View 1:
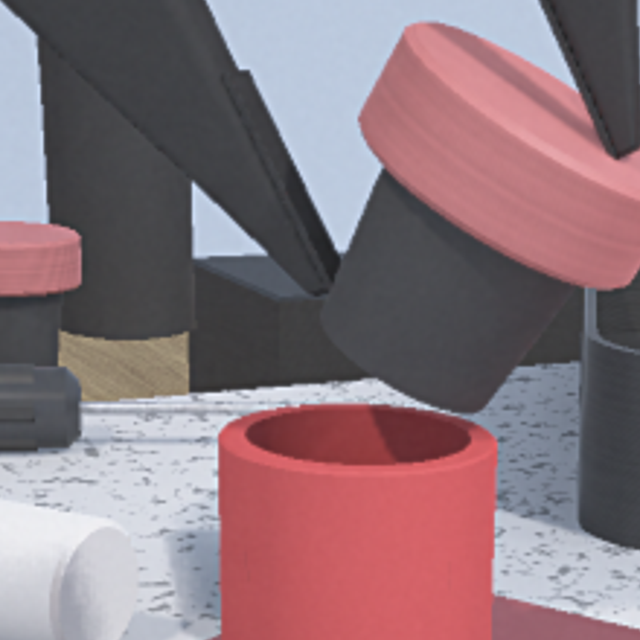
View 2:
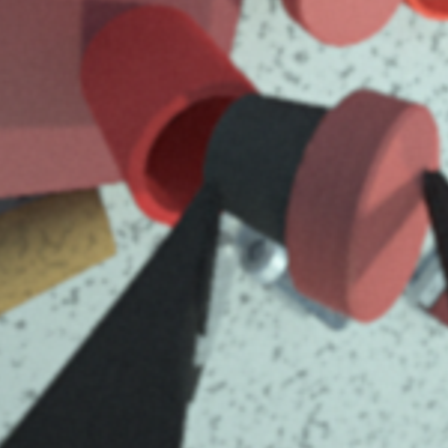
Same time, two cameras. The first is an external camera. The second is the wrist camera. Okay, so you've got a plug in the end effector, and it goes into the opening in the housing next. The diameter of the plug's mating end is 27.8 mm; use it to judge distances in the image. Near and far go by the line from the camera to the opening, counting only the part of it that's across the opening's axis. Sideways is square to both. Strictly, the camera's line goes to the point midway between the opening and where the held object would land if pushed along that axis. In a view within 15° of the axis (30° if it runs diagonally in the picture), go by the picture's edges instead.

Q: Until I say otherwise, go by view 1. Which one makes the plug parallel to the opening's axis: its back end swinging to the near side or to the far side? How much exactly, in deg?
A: 10° to the far side

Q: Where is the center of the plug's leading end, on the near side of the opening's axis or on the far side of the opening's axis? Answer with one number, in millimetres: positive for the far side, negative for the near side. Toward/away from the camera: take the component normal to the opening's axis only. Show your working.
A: View 1: leading end at [404, 358], opening at [359, 435]
View 2: leading end at [240, 149], opening at [207, 155]
Let g be the gap along the axis, d the offset away from view 1's camera, and s the offset to the right in view 1
s ≈ 5.7 mm
In view 1 it looks 10.1 mm out along the axis: 0.97 g + 0.25 d = 10.1
In view 2 it looks 3.2 mm out along the axis: 0.64 g - 0.76 d + 0.07 s = 3.2
Solving: g = 9.3 mm, d = 4.2 mm
=> 4.2

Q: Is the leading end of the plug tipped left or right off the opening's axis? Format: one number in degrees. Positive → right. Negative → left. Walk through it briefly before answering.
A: Leading end at [404, 358]
30 mm back along its center line: [519, 160]
If it were straight, that would be at [408, 120]
The difference has a component of 110.6 px right
At about 8.14 px/mm, that's 110.6 / 8.14 = 13.6 mm
Its back end leans asin(13.6 / 30) = 27° that way, so its leading end points left
=> -27

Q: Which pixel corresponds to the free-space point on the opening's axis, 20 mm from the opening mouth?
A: [360, 280]

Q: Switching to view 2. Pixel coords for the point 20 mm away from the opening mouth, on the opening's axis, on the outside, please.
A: [245, 209]

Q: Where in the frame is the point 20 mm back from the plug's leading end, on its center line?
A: [321, 180]

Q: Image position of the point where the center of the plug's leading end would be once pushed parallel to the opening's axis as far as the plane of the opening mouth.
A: [223, 126]

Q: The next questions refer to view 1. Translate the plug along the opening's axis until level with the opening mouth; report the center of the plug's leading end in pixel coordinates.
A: [403, 428]

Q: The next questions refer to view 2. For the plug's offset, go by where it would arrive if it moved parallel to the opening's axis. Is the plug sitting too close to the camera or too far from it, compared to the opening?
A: Too close

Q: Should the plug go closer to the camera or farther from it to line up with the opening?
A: Farther
